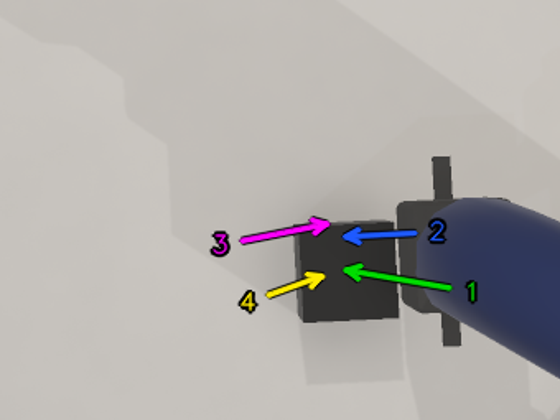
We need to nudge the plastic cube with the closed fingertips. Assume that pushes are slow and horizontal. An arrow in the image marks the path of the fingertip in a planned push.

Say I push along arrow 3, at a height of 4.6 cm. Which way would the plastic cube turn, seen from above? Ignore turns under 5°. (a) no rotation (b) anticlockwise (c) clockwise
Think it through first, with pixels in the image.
The push goes from [242, 240] to [326, 224].
In the image, it goes mostly right.
The center of mass is at [344, 269].
The push's line passes above the center of mass.
Pushing right, above the center of mass, turns it clockwise.
Answer: c
